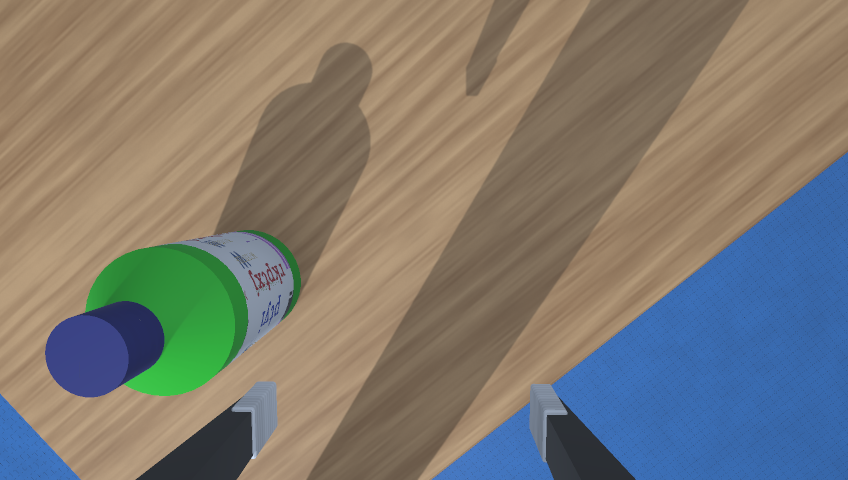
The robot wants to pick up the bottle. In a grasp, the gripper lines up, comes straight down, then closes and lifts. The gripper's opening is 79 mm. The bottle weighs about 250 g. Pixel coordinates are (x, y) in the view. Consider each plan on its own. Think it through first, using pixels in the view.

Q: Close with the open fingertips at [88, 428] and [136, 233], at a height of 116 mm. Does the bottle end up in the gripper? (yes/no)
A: Way in: clear.
The fingers overlap it by 22 mm from their tips.
Width at the pads: 27 mm
Once gripped, the pads press on it about 5° from head-on.
Weight: about 250 g
Center of mass: [206, 301], 7 mm horizontally from the middle of where it's gripped
The pads can hold that.
Answer: yes

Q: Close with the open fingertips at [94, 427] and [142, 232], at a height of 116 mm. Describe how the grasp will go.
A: Way in: clear.
The fingers overlap it by 23 mm from their tips.
Width at the pads: 27 mm
Once gripped, the pads press on it head-on.
Weight: about 250 g
Center of mass: [206, 301], 5 mm horizontally from the middle of where it's gripped
The pads can hold that.
Answer: It's held firmly, and lifts cleanly.
